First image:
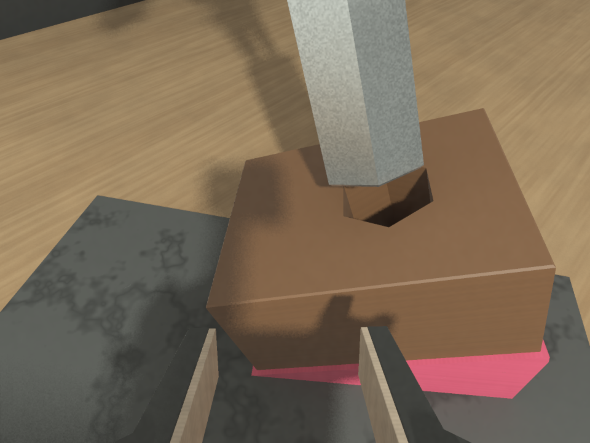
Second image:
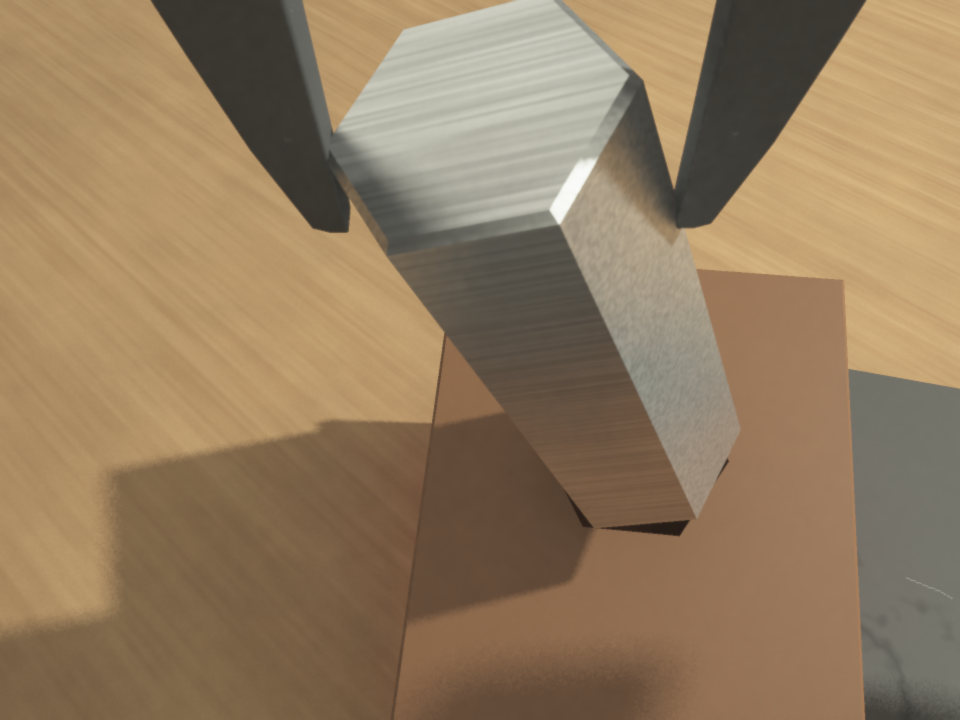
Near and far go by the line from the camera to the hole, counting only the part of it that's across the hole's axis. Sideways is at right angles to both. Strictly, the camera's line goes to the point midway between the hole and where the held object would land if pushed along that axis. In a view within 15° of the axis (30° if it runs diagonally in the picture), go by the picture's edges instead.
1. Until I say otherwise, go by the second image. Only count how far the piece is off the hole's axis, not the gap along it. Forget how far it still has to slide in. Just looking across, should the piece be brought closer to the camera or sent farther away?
farther away
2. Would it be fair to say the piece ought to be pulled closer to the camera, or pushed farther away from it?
pushed
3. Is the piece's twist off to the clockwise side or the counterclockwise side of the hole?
counterclockwise
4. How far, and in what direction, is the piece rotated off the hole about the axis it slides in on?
6 degrees counterclockwise
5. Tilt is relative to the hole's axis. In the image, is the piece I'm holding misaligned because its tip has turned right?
Yes
